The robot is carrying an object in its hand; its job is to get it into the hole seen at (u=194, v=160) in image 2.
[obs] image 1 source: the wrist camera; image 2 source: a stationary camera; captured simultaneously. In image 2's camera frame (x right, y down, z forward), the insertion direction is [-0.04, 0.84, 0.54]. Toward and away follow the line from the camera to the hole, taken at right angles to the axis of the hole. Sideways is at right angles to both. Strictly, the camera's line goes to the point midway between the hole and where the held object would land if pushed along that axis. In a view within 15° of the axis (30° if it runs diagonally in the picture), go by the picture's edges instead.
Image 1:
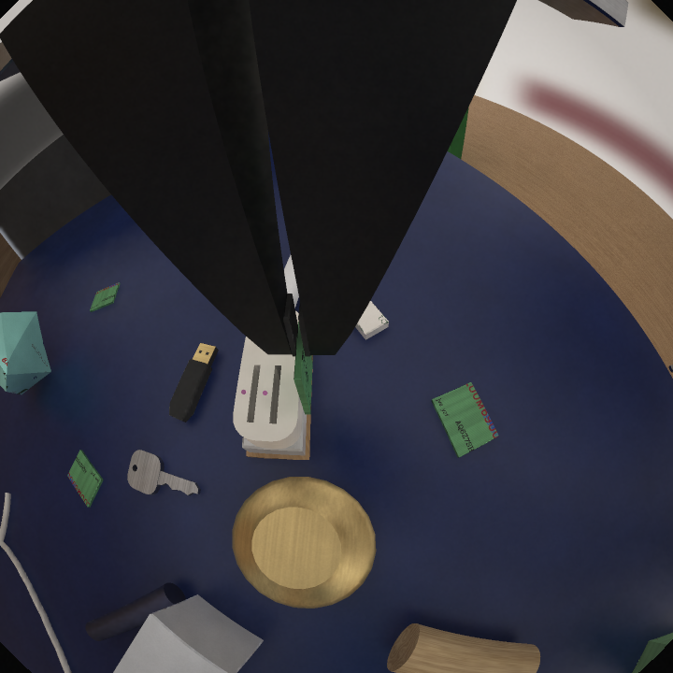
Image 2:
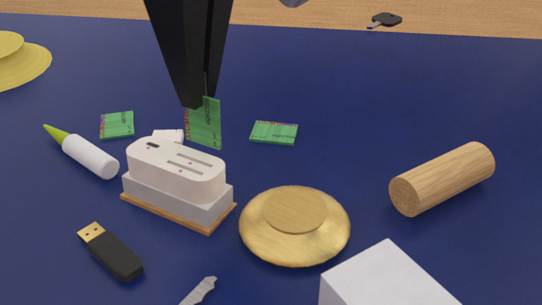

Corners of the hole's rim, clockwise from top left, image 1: (275, 365), (281, 365), (276, 423), (269, 423)
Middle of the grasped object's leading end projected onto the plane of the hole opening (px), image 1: (309, 387)
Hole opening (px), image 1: (275, 393)
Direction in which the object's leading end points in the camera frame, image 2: [-0.02, 0.84, 0.54]
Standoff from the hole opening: 2.8 mm
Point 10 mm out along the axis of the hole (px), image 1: (270, 383)
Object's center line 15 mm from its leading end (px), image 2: (202, 122)
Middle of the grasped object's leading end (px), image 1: (309, 384)

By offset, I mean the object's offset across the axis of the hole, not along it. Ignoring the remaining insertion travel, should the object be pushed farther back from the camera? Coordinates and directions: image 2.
No.

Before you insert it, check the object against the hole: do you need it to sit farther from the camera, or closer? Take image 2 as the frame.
Closer

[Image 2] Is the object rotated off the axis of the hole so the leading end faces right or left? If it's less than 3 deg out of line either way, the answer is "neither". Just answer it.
neither
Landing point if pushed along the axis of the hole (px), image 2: (203, 148)
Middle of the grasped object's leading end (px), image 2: (203, 144)
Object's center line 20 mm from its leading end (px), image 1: (304, 360)

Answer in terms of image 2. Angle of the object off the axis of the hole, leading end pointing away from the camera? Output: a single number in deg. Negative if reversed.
0
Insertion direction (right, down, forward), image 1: [-0.01, 0.55, 0.84]
